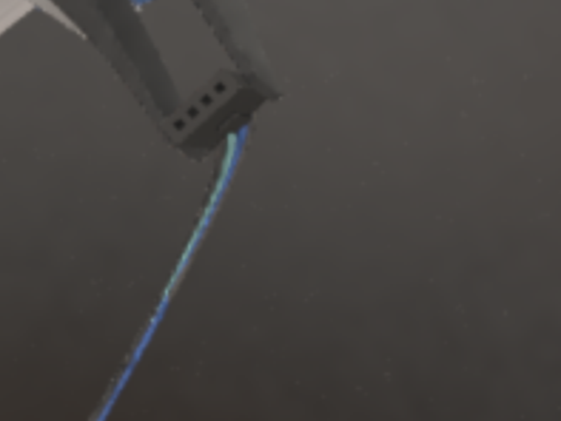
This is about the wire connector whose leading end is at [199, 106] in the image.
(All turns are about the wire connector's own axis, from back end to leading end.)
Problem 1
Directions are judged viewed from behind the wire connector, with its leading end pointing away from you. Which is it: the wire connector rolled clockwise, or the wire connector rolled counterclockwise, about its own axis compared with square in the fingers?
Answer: clockwise
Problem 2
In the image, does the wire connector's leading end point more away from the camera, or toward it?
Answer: toward
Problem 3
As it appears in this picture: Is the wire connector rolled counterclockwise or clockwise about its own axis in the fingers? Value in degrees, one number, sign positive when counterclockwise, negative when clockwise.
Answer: 5
